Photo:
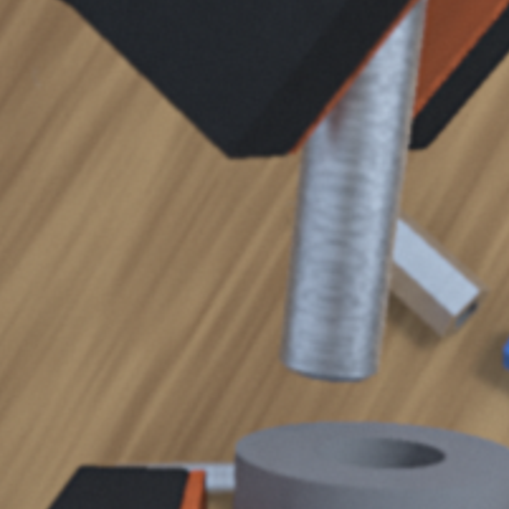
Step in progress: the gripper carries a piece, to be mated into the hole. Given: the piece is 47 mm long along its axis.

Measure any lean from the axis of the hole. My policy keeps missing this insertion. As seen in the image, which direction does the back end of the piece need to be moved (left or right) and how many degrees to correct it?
Left, 4 degrees

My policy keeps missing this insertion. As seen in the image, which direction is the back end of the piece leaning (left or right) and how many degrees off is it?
Right, 4 degrees

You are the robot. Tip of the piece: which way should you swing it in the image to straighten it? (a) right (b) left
a

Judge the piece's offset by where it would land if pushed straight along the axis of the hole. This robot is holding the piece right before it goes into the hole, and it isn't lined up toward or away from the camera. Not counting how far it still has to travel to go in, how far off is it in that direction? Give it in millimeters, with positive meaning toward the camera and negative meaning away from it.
-5.7 mm

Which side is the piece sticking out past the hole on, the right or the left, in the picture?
left

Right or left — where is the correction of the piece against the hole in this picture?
Right

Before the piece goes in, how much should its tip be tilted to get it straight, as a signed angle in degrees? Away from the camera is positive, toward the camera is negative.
-2°
